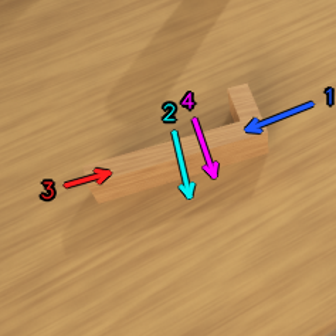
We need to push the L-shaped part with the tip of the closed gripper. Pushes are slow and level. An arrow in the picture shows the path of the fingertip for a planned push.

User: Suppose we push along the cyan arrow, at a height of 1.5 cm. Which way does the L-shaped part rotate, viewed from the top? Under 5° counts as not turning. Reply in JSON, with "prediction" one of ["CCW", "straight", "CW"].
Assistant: {"prediction": "CCW"}
